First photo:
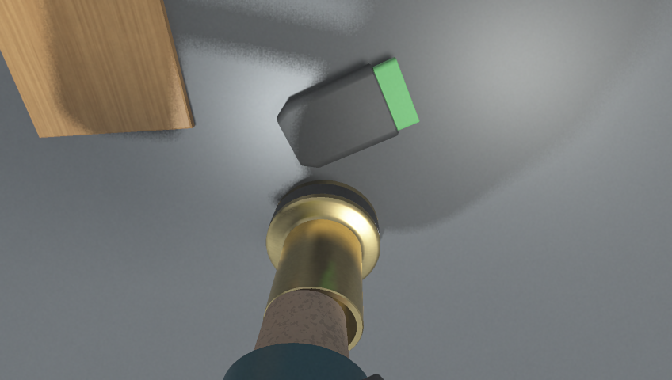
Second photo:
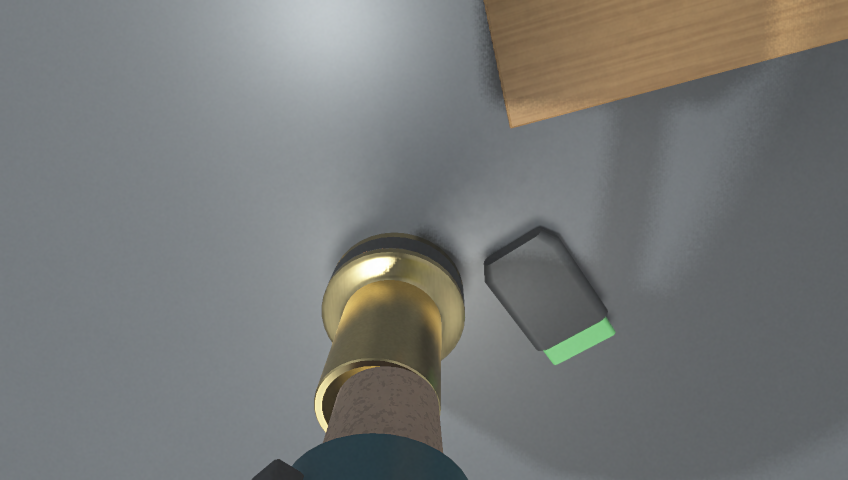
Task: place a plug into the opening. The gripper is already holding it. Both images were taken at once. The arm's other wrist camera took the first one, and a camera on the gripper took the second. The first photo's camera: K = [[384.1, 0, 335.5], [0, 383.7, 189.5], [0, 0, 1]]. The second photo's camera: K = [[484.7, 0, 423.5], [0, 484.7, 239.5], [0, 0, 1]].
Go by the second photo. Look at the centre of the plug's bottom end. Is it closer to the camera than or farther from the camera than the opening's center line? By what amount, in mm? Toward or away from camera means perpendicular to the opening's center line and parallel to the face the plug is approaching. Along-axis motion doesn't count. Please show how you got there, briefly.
The second photo: leading end at [387, 406], opening at [376, 410]
The first photo: leading end at [305, 321], opening at [313, 326]
Let g be the gap along the axis, d the offset away from the second photo's camera, and s the offset to the right in the second photo
s ≈ 2.6 mm
In the second photo it looks -1.4 mm out along the axis: 0.7 g + 0.72 d - 0.01 s = -1.4
In the first photo it looks -2.7 mm across the axis (right is positive): 0.97 d + 0.23 s = -2.7
Solving: g = 1.5 mm, d = -3.4 mm
Final answer: 3.4 mm closer
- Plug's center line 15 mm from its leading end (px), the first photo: [301, 360]
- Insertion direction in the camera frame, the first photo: [0.04, -0.45, 0.89]
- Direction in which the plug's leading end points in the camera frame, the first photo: [0.01, -0.44, 0.90]
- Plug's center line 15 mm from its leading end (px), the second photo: [382, 455]
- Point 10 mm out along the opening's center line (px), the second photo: [371, 440]
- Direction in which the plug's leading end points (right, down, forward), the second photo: [0.01, -0.44, 0.90]
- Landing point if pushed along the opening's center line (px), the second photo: [388, 402]
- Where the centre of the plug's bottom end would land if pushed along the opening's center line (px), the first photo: [305, 318]
